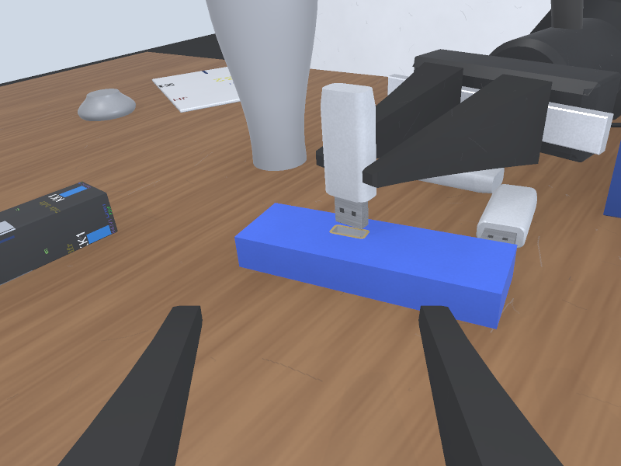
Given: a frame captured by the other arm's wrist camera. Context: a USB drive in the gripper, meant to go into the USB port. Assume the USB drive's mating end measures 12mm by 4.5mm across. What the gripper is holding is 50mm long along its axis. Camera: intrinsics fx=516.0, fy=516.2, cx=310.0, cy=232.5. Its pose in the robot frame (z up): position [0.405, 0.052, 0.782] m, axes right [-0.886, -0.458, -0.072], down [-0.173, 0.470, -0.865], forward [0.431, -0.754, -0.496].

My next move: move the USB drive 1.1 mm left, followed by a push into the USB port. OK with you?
No. Roll the USB drive 12° counterclockwise, as seen from its top. Then make that move, and guide it straight in.

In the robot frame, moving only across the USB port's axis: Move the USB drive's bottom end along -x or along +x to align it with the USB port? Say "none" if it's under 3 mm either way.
none

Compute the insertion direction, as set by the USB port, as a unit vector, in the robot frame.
[0.00, 0.00, -1.00]

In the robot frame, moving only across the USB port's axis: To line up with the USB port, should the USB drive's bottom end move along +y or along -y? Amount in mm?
0.0 mm

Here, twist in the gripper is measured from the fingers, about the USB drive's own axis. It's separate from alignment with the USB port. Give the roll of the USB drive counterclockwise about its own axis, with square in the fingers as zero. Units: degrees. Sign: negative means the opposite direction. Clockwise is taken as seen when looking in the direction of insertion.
9

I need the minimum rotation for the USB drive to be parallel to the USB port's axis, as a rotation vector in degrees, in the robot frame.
[0, 0, 0]
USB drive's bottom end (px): [351, 223]
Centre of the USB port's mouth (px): [349, 231]
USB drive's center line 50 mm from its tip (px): [346, 87]
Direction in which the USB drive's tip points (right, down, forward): [0.07, 0.87, 0.50]
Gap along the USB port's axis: 3.8 mm
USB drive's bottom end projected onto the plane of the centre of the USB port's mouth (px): [352, 232]
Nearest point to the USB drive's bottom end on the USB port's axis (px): [348, 222]
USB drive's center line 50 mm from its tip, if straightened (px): [346, 87]
